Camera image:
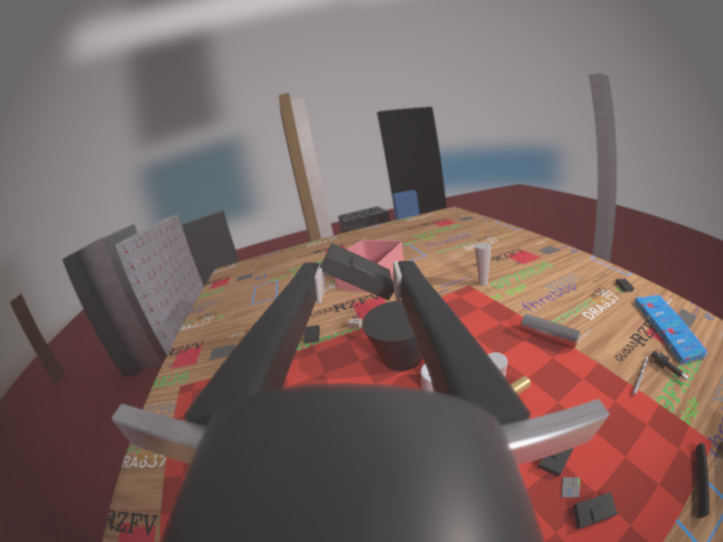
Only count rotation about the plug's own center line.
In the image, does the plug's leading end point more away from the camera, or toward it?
away
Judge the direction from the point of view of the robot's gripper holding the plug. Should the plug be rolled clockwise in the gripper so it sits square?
no
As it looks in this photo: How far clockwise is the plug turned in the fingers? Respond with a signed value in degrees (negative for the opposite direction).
28
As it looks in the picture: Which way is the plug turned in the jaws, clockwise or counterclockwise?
clockwise
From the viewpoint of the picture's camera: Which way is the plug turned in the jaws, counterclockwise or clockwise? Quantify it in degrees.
clockwise, 28 degrees
